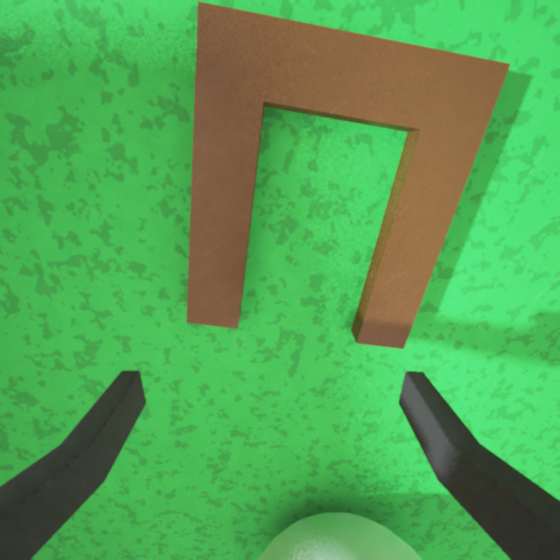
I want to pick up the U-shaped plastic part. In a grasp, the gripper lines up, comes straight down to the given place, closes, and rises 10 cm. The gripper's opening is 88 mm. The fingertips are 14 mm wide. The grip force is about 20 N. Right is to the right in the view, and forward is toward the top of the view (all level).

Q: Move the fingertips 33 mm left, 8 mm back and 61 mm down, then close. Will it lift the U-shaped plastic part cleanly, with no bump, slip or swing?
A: Yes
